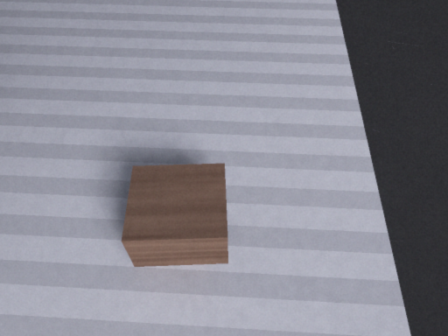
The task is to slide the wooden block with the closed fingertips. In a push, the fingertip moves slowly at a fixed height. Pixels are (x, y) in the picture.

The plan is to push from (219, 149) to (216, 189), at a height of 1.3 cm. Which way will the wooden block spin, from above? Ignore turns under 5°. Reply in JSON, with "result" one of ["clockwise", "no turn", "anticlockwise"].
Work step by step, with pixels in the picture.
In the picture, it goes mostly down.
The center of mass is at (180, 214).
The push's line passes right of the center of mass.
Pushing down, right of the center of mass, turns it clockwise.
Answer: {"result": "clockwise"}
